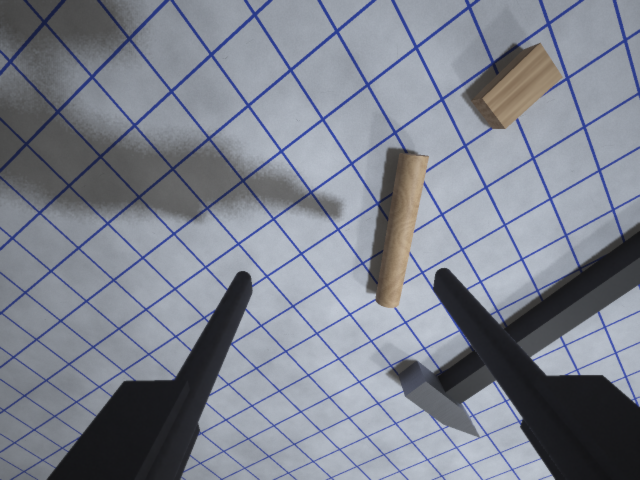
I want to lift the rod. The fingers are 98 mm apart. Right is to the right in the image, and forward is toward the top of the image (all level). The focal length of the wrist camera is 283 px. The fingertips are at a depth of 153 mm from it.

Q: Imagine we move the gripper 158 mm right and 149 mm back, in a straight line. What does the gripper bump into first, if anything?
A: Nothing
